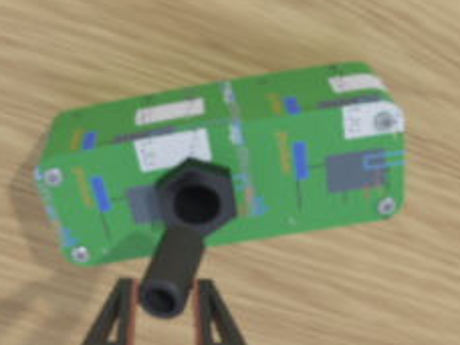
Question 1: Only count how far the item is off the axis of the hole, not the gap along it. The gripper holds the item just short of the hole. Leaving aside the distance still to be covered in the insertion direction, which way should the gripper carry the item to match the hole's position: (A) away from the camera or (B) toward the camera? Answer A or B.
B
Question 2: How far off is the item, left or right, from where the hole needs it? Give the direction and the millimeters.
4.0 mm left
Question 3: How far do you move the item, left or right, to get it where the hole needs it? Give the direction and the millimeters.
4.0 mm right
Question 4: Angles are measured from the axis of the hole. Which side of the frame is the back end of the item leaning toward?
Left
